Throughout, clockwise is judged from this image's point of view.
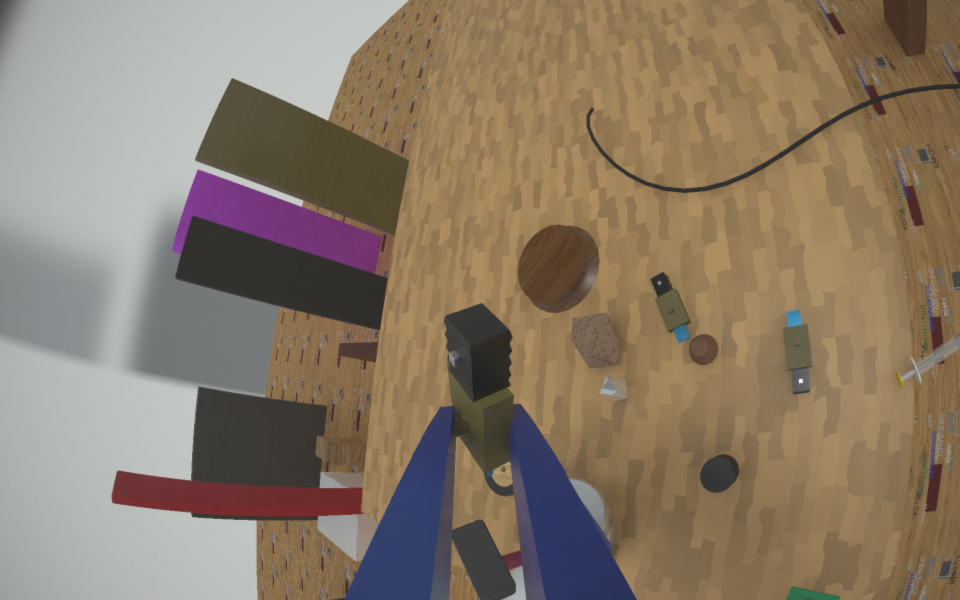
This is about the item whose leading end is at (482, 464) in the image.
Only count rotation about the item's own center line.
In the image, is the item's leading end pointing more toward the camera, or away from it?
Away
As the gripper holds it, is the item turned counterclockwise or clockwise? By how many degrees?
Counterclockwise, 28.1°
